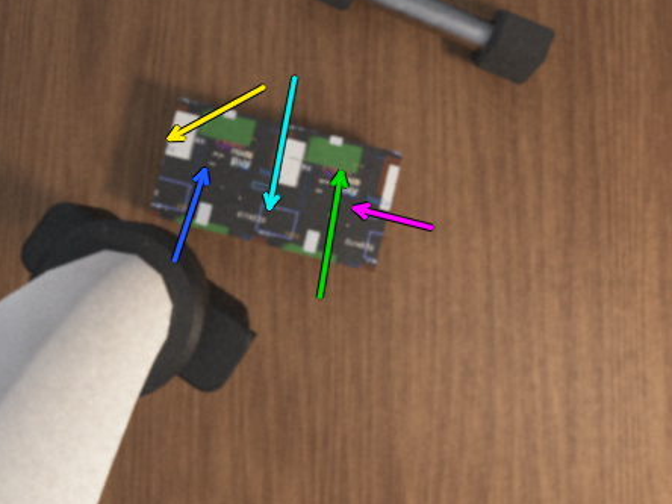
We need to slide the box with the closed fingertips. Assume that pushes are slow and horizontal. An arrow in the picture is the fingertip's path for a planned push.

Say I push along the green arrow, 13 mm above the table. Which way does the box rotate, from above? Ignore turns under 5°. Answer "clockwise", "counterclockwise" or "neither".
counterclockwise
